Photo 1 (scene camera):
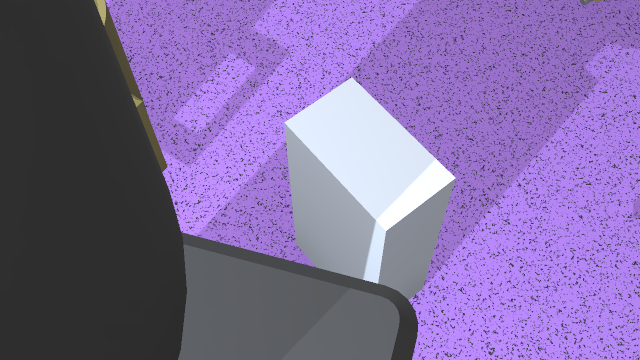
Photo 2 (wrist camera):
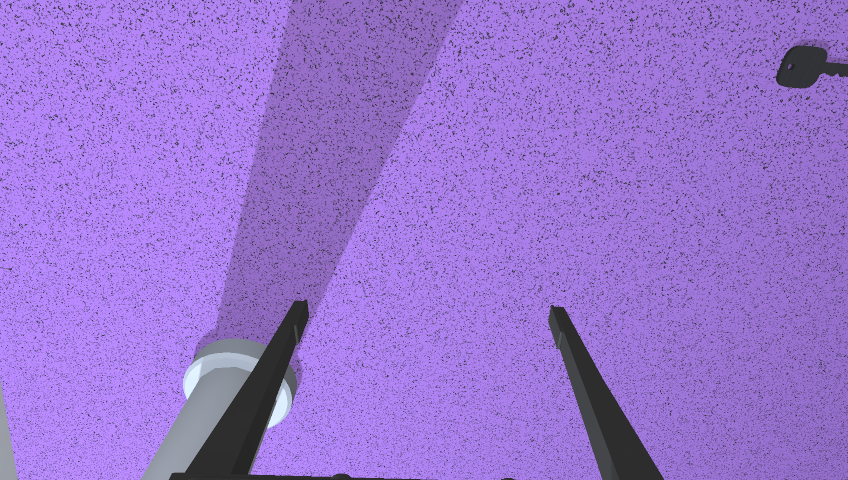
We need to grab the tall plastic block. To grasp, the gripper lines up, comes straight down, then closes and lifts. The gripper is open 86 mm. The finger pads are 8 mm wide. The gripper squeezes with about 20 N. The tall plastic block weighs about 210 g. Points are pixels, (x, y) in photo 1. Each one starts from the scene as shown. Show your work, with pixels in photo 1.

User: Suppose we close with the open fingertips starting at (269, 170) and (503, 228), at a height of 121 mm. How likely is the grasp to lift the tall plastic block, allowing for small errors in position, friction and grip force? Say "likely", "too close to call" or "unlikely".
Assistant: Way in: clear.
Between the pads: nothing. They close 6 mm short of it.
Answer: unlikely

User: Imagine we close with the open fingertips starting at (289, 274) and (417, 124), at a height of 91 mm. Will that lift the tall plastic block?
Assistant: Way in: clear.
The fingers overlap it by 24 mm from their tips.
Width at the pads: 37 mm
Once gripped, the pads press on it about 15° from head-on.
Weight: about 210 g
Center of mass: (362, 216), 2 mm horizontally from the middle of where it's gripped
The pads can hold that.
Answer: Yes.

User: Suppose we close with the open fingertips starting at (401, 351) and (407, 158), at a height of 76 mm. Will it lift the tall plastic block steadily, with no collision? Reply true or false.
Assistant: Way in: clear.
The fingers overlap it by 39 mm from their tips.
They meet a corner or a slope.
That's too steep for friction to hold.
Answer: false

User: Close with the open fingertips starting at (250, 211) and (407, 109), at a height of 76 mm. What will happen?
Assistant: Way in: clear.
The fingers overlap it by 39 mm from their tips.
Width at the pads: 34 mm
Once gripped, the pads press on it head-on.
Weight: about 210 g
Center of mass: (362, 216), 23 mm horizontally from the middle of where it's gripped
The pads can hold that.
Answer: It's held firmly, and lifts cleanly.

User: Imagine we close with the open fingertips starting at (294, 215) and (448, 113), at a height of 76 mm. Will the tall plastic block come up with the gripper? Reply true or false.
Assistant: Way in: clear.
The fingers overlap it by 39 mm from their tips.
Width at the pads: 38 mm
Once gripped, the pads press on it head-on.
Weight: about 210 g
Center of mass: (362, 216), 11 mm horizontally from the middle of where it's gripped
The pads can hold that.
Answer: true

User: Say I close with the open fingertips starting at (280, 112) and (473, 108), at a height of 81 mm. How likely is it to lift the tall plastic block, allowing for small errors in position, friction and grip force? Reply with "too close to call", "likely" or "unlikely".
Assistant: Way in: clear.
Between the pads: nothing. They close 3 mm to the side of it.
Answer: unlikely

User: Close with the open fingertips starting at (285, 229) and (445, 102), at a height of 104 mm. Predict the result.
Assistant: Way in: clear.
The fingers overlap it by 11 mm from their tips.
Width at the pads: 34 mm
Once gripped, the pads press on it head-on.
Weight: about 210 g
Center of mass: (362, 216), 2 mm horizontally from the middle of where it's gripped
The pads can hold that.
Answer: It's held firmly, and lifts cleanly.

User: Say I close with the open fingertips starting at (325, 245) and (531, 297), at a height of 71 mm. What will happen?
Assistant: Way in: clear.
The fingers overlap it by 44 mm from their tips.
They meet a corner or a slope.
That's too steep for friction to hold.
Answer: It slips out as the fingers close.
